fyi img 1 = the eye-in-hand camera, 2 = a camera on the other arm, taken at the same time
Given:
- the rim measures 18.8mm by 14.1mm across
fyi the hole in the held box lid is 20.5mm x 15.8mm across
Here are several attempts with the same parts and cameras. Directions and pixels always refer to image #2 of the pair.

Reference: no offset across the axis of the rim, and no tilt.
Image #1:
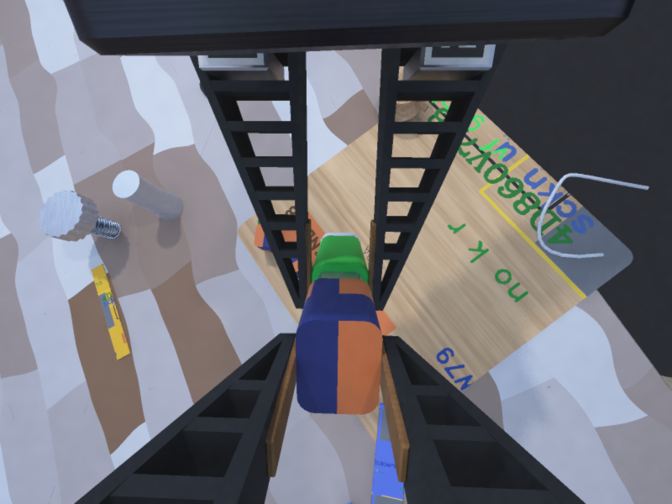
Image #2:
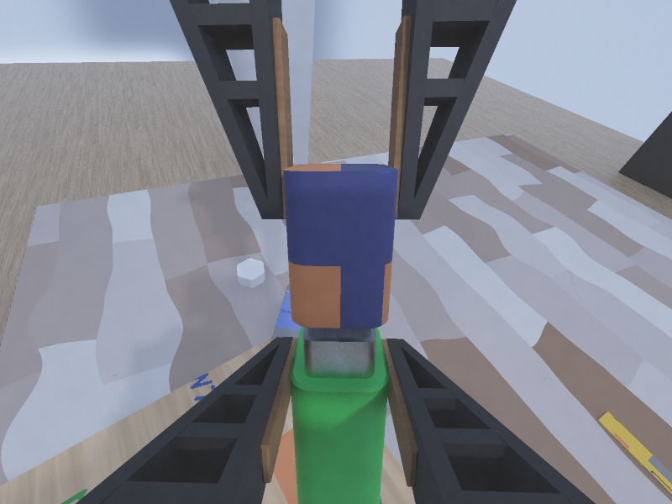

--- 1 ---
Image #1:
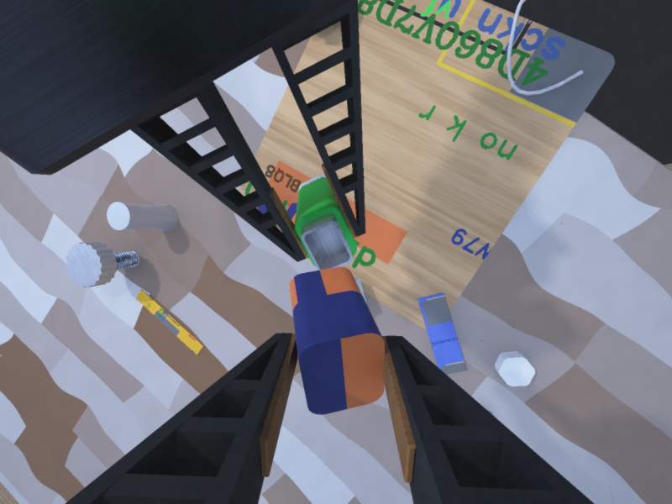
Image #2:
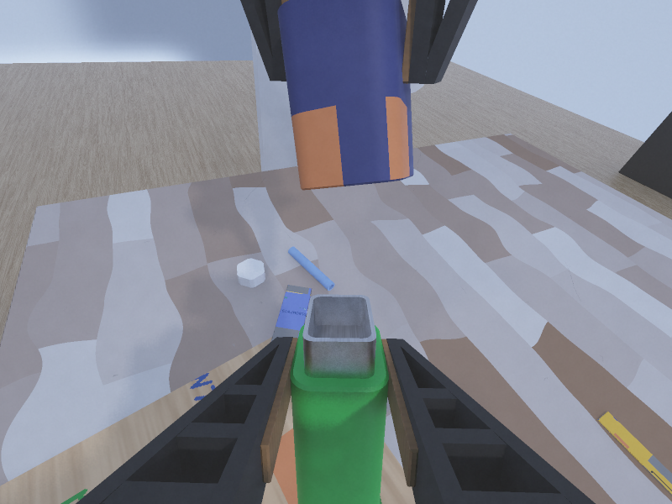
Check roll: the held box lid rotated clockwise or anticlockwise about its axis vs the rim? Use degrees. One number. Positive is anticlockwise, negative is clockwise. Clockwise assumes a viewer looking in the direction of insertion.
-19

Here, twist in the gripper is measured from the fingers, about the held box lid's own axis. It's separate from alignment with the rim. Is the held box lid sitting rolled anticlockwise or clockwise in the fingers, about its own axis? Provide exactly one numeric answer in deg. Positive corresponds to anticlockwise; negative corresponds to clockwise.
5

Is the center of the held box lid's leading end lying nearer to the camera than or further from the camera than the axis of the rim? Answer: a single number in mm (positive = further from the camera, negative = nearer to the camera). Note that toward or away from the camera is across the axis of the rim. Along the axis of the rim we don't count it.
2.9
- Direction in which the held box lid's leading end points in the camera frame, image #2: [0.11, 0.96, 0.25]
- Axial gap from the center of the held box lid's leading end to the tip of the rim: 27.5 mm

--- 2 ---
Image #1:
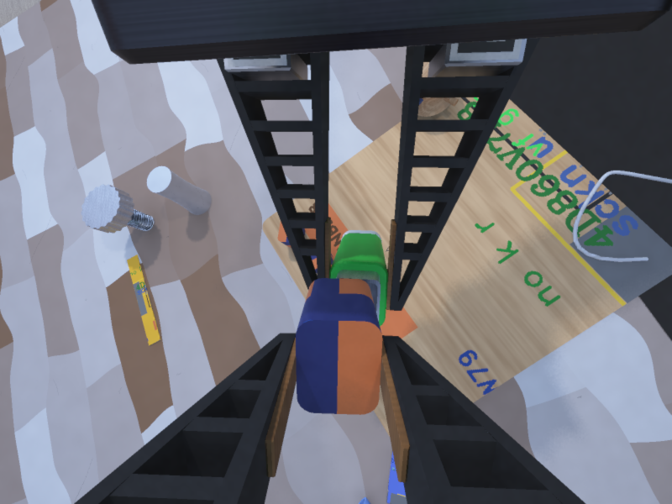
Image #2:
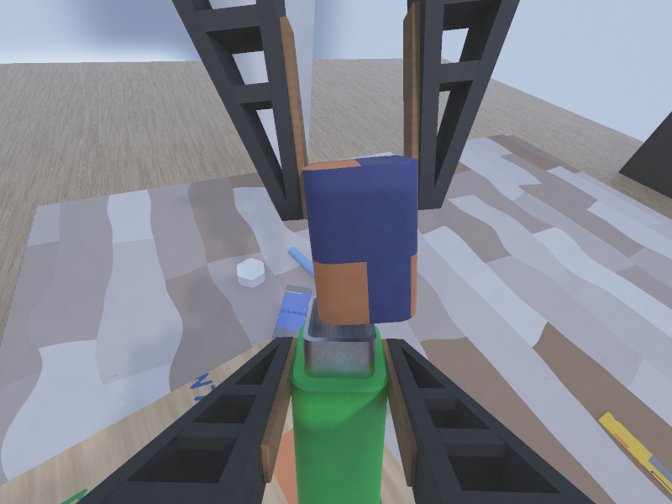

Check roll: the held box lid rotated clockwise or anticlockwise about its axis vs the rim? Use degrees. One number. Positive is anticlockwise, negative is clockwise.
0

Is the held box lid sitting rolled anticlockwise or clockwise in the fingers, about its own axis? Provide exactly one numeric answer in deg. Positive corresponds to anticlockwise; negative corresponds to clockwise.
0

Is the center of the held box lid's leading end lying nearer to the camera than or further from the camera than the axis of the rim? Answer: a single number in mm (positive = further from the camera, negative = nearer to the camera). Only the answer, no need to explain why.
0.5
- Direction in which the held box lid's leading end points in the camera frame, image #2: [0.09, 0.94, 0.34]
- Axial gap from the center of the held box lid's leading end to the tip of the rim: 4.9 mm

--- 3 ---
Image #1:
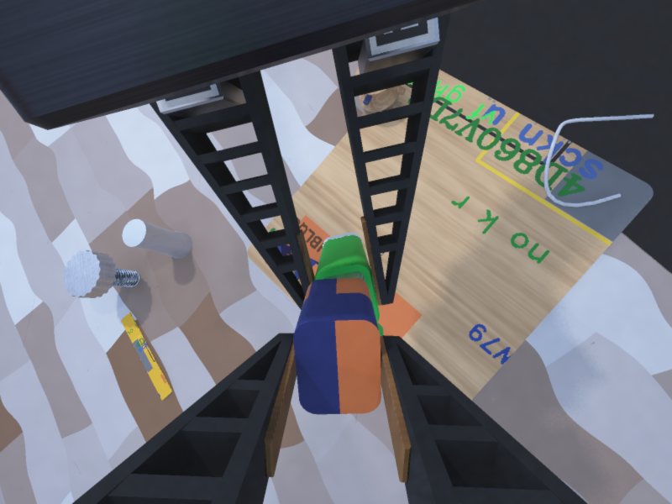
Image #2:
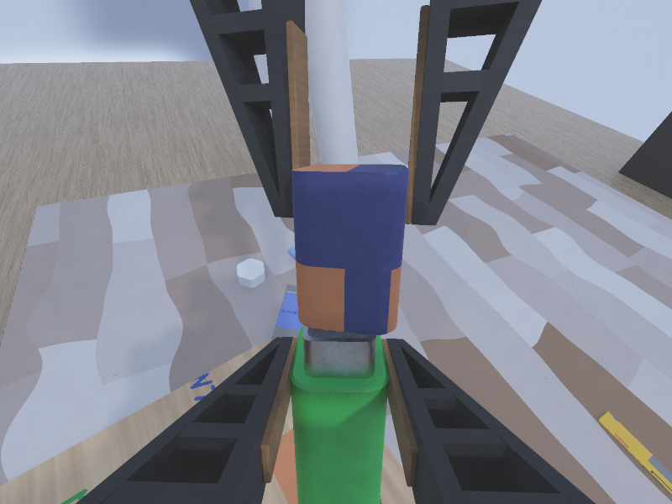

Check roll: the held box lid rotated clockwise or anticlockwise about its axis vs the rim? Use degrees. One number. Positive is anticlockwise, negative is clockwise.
-9

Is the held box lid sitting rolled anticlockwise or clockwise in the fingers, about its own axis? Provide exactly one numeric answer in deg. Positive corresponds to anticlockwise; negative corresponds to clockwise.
4

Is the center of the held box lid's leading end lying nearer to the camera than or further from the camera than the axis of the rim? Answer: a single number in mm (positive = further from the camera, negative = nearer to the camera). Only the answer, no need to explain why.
-1.1
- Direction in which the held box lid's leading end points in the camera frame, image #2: [0.00, 0.94, 0.33]
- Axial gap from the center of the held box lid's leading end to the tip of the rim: 4.0 mm

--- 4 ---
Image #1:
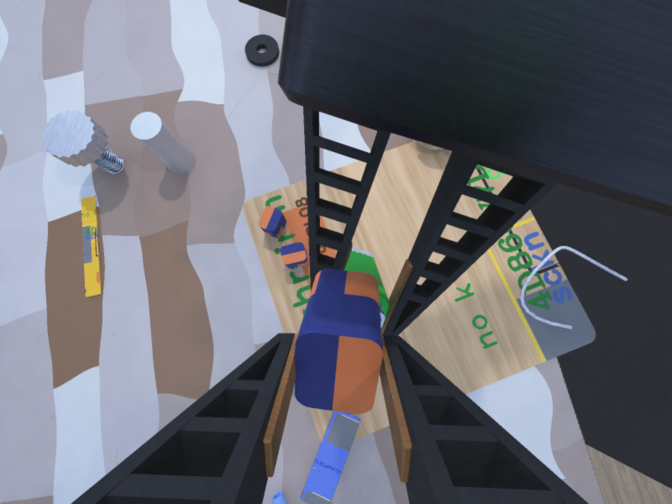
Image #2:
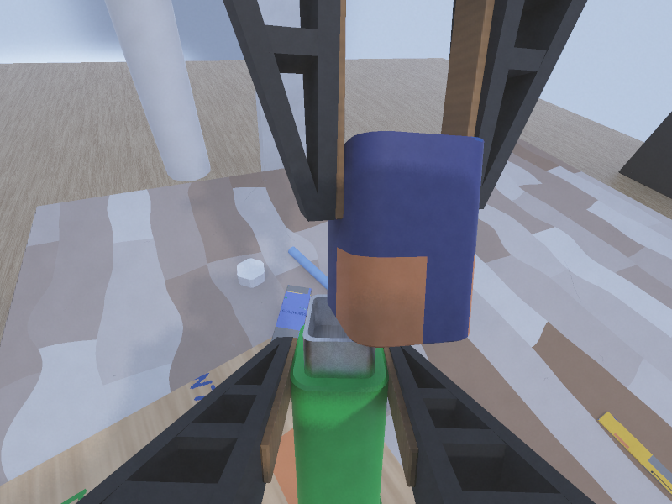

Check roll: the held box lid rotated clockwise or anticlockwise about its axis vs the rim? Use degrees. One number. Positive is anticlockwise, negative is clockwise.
13

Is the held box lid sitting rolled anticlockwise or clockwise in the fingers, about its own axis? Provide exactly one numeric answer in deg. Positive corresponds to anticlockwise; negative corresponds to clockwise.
-3

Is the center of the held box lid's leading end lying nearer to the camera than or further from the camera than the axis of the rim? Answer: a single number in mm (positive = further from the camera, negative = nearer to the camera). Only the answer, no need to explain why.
-11.1
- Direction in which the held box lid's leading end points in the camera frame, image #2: [-0.01, 0.99, 0.13]
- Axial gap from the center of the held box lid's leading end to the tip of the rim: 7.0 mm

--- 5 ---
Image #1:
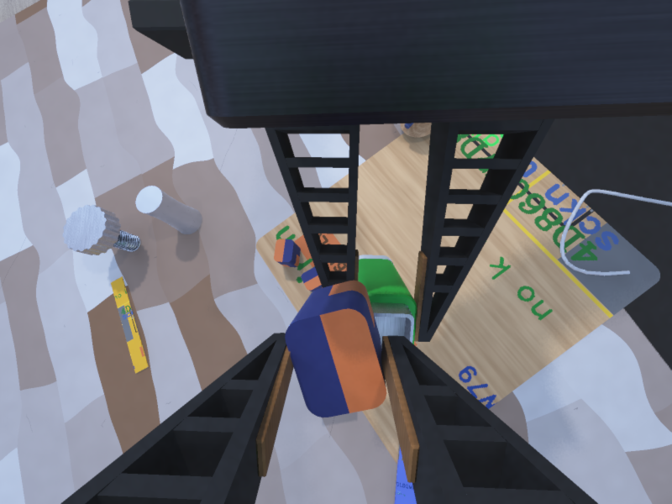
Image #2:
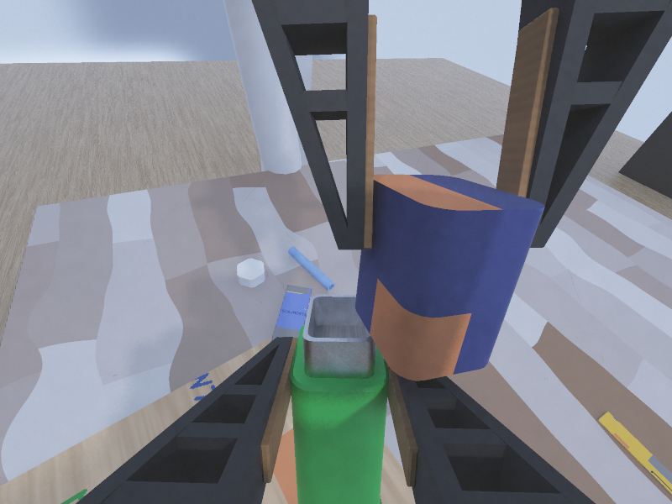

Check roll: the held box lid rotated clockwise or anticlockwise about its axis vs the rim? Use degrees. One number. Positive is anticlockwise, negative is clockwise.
17

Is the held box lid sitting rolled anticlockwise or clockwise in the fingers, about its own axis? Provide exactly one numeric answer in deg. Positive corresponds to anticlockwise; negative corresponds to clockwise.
17

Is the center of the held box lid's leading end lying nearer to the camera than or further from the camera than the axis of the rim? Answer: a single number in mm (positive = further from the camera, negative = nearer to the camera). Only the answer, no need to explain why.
-5.4
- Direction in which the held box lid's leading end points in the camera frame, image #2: [-0.06, 0.91, 0.41]
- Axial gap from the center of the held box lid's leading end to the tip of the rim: 1.5 mm
